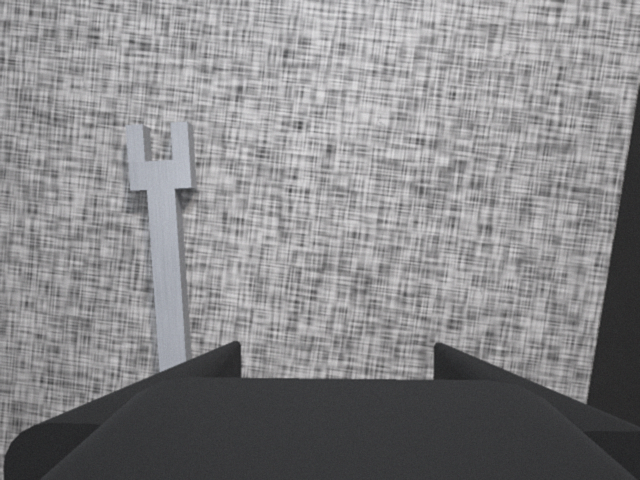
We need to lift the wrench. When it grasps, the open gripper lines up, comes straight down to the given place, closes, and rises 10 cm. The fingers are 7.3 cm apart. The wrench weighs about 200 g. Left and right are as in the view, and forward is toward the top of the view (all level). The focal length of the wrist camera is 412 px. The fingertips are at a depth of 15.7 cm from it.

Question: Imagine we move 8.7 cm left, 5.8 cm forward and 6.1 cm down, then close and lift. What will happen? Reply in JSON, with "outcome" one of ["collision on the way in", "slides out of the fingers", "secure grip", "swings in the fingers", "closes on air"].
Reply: {"outcome": "secure grip"}

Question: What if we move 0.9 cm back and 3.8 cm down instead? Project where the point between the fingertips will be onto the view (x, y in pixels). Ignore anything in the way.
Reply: [336, 352]

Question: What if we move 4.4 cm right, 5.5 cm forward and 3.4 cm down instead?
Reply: [434, 216]
